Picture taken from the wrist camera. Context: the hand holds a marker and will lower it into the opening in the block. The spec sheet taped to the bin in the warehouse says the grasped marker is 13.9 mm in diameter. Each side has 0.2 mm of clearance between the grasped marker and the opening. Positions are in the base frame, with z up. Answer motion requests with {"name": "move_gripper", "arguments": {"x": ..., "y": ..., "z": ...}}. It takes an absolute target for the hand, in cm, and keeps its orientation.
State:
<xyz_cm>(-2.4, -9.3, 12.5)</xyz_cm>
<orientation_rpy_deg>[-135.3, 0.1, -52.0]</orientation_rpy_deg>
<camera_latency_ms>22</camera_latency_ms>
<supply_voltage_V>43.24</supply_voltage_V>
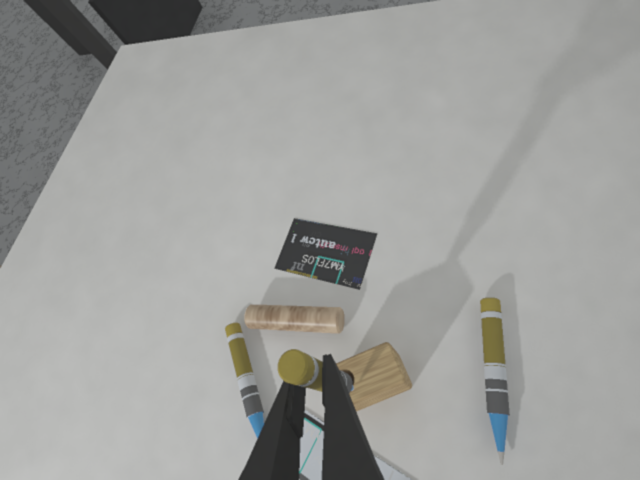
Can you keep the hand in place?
{"name": "move_gripper", "arguments": {"x": -2.4, "y": -9.3, "z": 12.5}}
